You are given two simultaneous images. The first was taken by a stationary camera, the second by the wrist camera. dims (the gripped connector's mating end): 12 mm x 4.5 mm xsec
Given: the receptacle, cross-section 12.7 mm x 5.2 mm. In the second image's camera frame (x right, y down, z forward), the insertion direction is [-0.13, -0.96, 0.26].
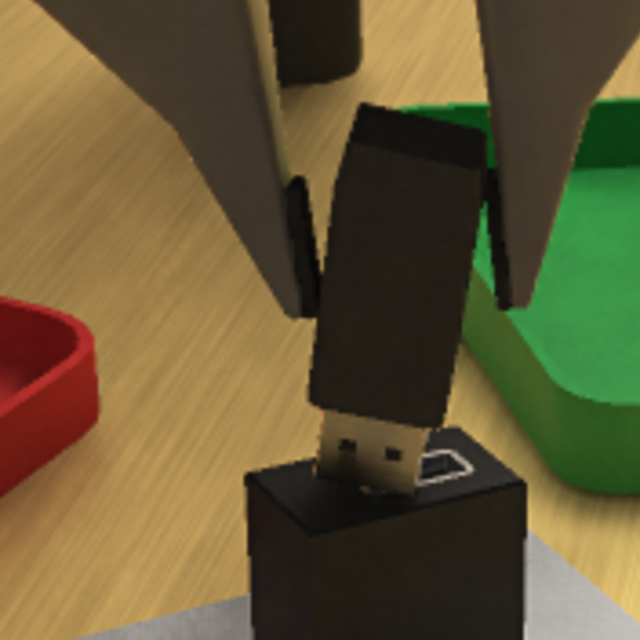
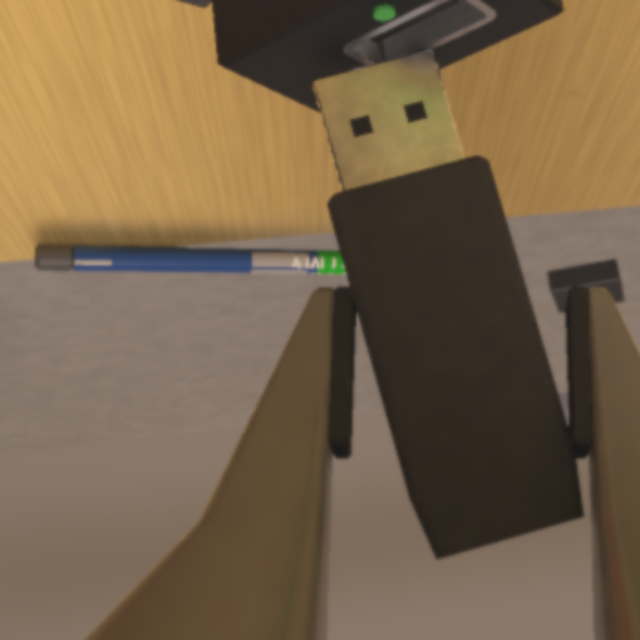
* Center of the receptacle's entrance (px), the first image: (411, 472)
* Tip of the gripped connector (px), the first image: (367, 477)
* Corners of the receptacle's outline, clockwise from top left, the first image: (353, 474), (447, 452), (468, 470), (374, 492)
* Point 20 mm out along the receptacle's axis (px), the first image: (410, 322)
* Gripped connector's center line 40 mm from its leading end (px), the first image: (411, 188)
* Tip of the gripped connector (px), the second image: (373, 71)
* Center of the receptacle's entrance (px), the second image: (418, 32)
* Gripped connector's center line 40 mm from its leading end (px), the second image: (488, 469)
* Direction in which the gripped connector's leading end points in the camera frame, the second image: [-0.28, -0.95, 0.12]
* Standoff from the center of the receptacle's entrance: 1 mm
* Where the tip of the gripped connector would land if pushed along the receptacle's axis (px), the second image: (371, 60)
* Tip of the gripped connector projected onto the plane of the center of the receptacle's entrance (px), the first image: (367, 486)
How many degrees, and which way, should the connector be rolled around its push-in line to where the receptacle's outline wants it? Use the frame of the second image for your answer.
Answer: 35° counterclockwise.
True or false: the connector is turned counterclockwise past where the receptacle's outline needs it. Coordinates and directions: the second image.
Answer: False
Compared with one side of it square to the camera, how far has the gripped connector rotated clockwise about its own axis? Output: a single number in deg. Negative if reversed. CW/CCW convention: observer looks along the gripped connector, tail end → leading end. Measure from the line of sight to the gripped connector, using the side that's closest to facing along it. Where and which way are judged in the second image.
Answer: 4
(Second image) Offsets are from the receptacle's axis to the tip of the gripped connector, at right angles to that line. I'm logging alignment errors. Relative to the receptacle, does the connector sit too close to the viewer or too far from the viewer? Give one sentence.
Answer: It sits too far from the viewer.
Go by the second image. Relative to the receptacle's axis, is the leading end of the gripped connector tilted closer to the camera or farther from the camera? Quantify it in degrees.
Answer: Closer, 8°
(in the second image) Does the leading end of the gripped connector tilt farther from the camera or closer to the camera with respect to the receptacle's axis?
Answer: Closer
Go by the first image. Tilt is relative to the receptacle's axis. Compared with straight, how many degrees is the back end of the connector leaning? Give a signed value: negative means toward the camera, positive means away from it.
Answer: -9°
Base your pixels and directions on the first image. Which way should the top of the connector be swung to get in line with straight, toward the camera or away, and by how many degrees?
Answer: Away from the camera, 9°
